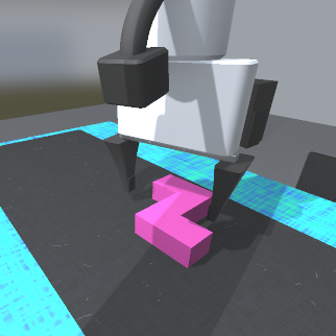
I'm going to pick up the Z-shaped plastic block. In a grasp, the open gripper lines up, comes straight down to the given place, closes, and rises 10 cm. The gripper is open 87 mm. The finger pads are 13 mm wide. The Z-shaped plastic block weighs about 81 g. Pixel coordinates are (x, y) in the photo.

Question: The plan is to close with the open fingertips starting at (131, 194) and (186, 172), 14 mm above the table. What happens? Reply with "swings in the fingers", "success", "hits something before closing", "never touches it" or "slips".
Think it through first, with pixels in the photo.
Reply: Way in: clear.
The fingers overlap it by 7 mm from their tips.
Width at the pads: 27 mm
Once gripped, the pads press on it head-on.
Weight: about 81 g
Center of mass: (177, 212), 54 mm horizontally from the middle of where it's gripped
The pads can hold that.
Answer: success
